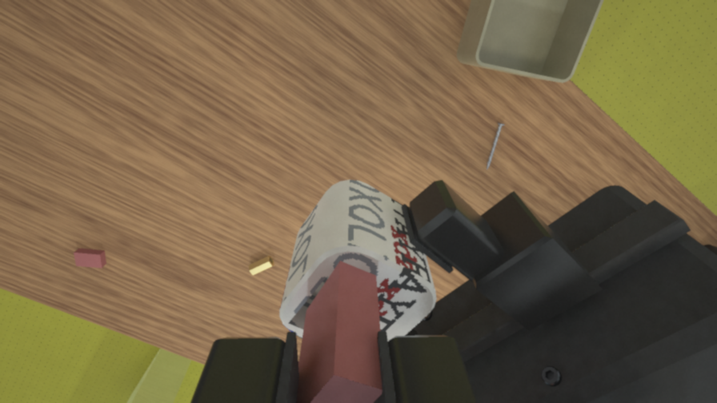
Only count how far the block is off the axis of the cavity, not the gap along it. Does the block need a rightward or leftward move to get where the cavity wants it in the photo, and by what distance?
Leftward, 3.2 mm
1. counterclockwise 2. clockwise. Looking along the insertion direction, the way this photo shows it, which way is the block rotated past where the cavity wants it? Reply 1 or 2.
1
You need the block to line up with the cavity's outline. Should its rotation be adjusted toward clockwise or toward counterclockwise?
It should be adjusted toward clockwise.
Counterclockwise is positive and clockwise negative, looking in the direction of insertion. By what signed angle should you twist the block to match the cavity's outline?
-5°
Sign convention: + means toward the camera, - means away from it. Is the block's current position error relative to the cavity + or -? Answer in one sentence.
The error is +.
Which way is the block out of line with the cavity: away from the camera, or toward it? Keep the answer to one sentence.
It is out of line toward the camera.
